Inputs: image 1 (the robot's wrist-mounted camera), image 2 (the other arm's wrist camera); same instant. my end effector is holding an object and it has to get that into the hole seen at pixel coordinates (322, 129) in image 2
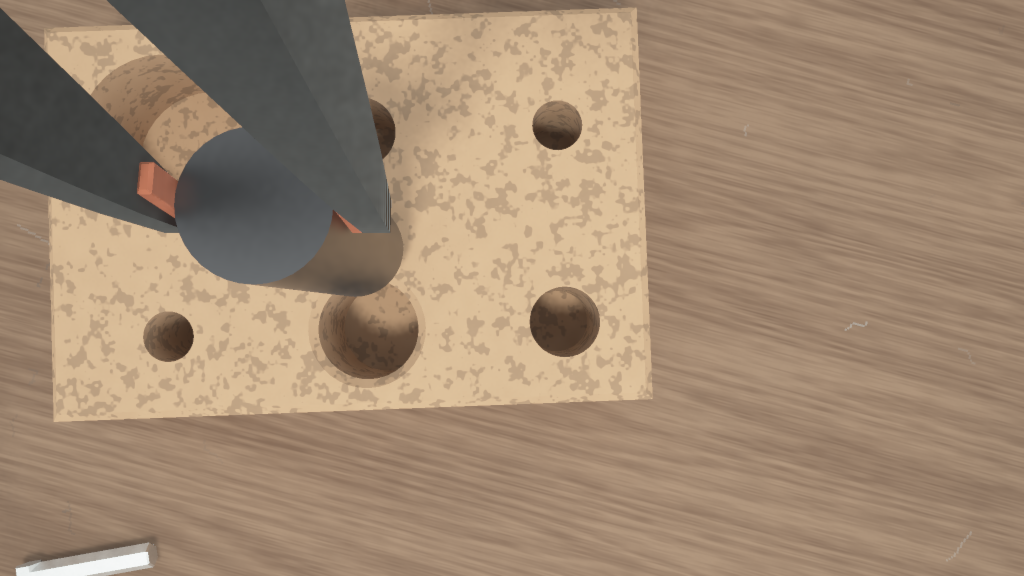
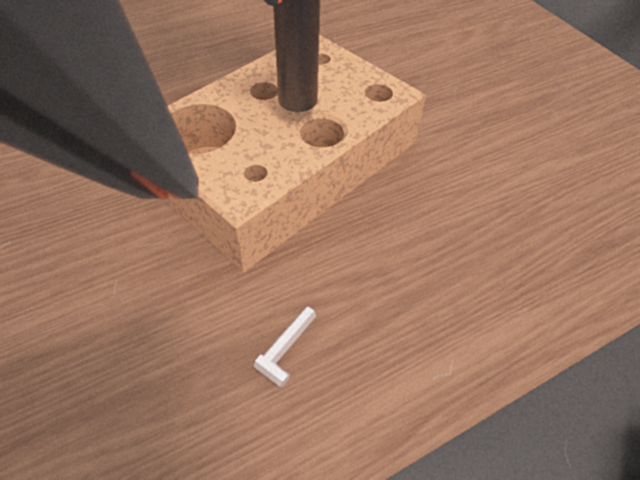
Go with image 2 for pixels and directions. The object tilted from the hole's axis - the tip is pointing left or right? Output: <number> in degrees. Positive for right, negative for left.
0
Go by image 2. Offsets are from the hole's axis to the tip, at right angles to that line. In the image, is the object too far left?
Yes
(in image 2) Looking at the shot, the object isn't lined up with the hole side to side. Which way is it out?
Left
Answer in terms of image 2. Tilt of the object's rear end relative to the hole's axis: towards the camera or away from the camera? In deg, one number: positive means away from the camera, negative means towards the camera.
0
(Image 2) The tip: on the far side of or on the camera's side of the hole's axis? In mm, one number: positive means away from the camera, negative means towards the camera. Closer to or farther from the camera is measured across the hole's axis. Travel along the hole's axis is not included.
13.2
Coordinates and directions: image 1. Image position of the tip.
[355, 248]
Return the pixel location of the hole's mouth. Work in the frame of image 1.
[367, 329]
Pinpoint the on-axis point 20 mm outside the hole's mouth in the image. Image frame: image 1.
[350, 330]
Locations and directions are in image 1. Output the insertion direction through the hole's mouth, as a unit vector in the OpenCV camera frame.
[-0.01, 0.02, 1.00]
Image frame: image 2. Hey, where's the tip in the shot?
[298, 99]
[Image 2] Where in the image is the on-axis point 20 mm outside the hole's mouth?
[323, 99]
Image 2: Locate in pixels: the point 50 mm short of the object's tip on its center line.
[296, 11]
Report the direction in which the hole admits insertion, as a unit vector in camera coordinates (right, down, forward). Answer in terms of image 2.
[-0.02, 0.61, 0.80]
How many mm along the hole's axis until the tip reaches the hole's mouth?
10.1 mm
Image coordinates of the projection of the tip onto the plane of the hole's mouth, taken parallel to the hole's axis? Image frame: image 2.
[298, 114]
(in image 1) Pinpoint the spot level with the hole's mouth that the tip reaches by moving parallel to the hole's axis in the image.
[363, 252]
